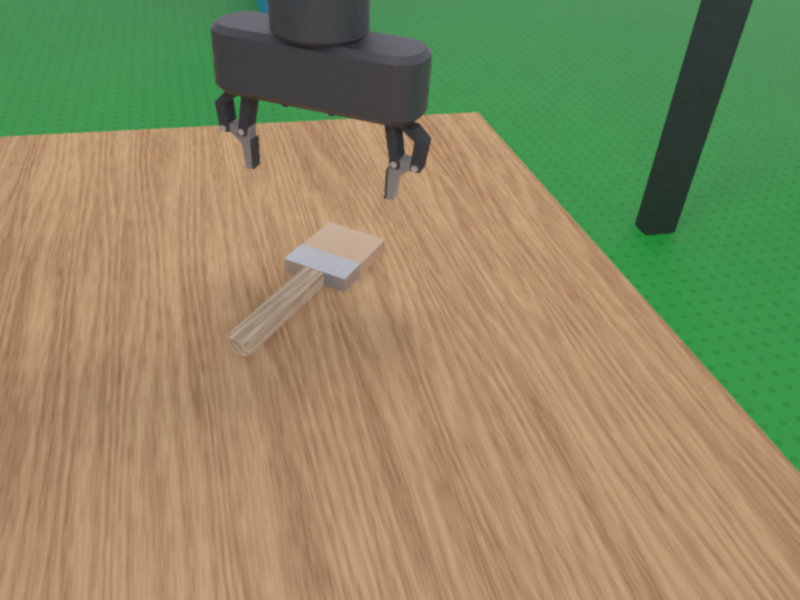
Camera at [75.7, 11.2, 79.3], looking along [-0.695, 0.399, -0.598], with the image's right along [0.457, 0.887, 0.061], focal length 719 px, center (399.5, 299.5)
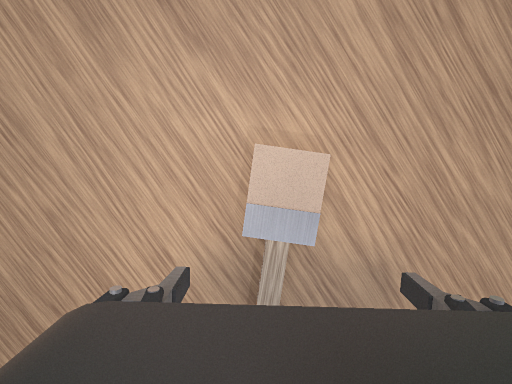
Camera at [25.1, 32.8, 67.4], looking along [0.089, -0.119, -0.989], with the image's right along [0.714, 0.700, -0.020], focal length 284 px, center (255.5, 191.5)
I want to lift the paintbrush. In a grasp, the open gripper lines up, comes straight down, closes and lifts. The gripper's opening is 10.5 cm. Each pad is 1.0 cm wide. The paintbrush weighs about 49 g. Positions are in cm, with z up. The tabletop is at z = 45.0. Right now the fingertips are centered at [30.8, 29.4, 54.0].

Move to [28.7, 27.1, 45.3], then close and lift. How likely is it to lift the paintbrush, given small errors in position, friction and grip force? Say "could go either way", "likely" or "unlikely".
unlikely

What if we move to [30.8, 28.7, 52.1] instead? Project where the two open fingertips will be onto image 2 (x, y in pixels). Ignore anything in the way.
[190, 271] and [375, 275]

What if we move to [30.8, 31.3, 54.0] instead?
[215, 251] and [429, 256]

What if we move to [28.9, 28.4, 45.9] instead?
[189, 223] and [324, 226]

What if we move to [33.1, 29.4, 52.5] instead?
[226, 292] and [415, 297]

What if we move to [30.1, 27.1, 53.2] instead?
[156, 290] and [352, 295]

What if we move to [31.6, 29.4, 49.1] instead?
[217, 252] and [373, 256]
